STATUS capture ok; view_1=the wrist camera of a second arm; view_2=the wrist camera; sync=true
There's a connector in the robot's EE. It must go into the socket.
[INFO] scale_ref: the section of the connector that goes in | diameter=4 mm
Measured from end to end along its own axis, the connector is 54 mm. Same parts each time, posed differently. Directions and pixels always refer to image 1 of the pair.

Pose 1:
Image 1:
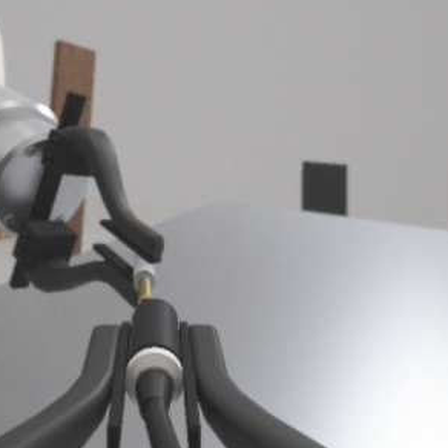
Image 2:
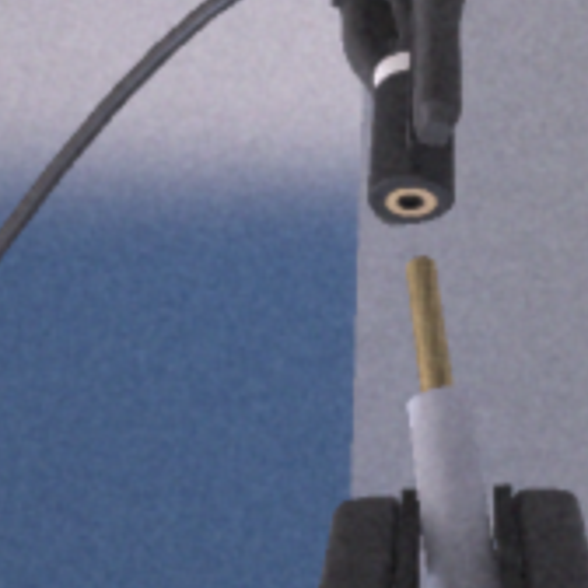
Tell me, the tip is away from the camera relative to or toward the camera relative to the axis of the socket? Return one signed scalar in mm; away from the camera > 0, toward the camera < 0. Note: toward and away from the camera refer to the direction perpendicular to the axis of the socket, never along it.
0.8
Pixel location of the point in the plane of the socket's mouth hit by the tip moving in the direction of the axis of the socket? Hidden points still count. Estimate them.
(144, 323)

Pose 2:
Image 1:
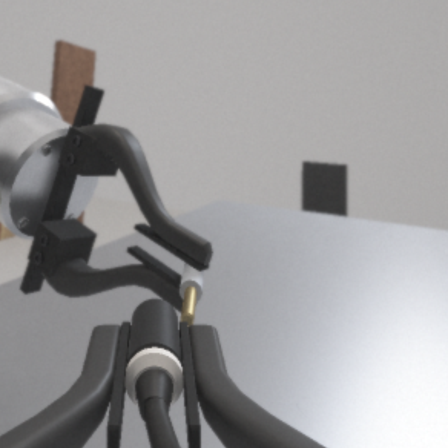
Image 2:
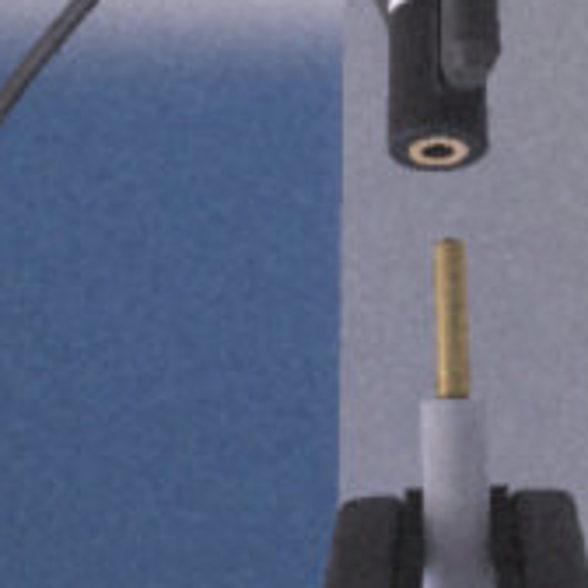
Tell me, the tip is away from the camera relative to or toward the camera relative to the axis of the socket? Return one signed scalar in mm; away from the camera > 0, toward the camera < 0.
4.6
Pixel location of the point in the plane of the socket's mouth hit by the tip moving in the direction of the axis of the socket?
(189, 336)

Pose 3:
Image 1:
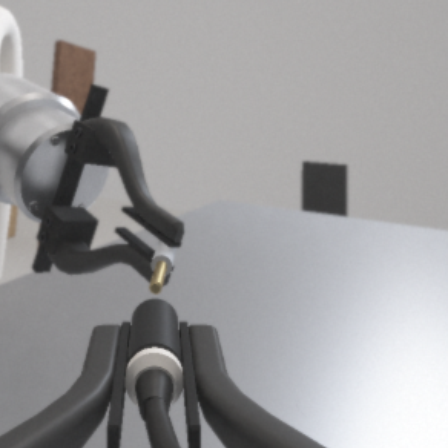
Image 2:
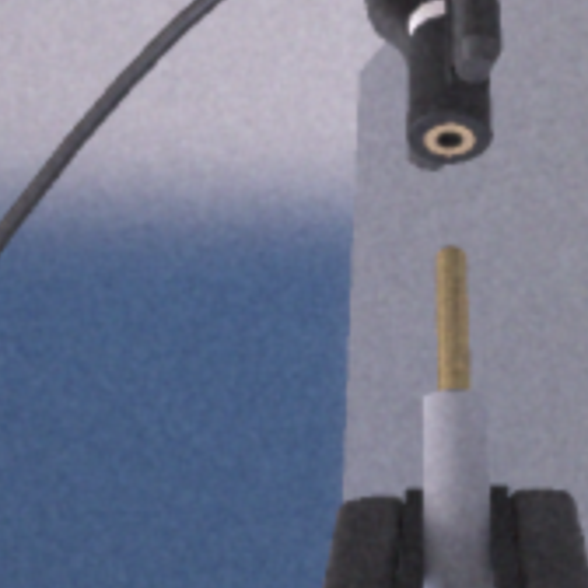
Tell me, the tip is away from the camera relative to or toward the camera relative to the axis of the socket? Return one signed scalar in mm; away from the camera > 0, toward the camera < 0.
0.1
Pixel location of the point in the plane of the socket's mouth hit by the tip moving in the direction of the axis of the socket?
(154, 321)
